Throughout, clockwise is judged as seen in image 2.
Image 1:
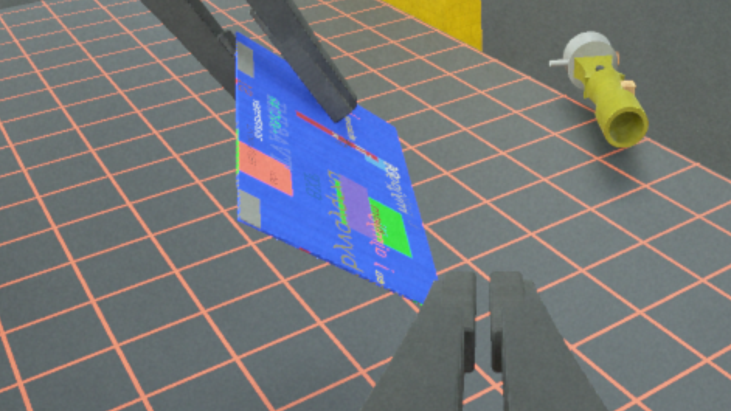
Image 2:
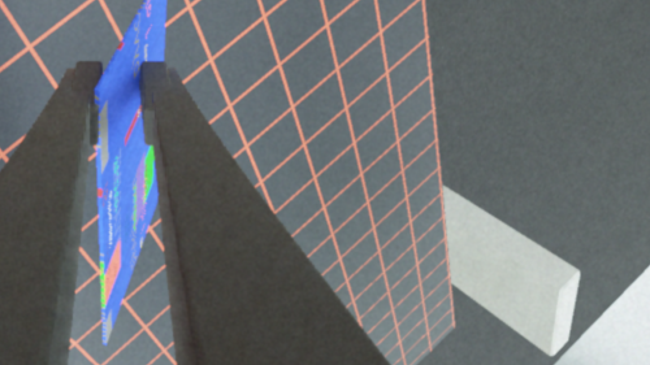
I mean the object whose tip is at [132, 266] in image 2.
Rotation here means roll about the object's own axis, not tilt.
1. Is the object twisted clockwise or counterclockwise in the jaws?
clockwise
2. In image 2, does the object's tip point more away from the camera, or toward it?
away
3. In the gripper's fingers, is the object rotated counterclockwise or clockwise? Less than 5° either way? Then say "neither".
clockwise
